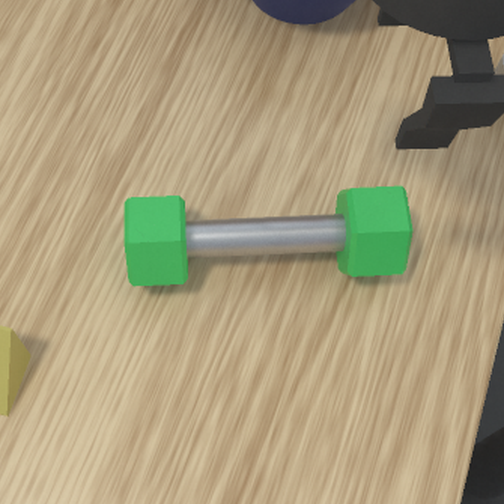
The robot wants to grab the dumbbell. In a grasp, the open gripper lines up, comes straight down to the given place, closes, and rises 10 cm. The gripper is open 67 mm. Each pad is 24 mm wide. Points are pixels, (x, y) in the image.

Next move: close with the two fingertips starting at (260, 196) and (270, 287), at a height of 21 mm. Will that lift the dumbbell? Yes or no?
Yes
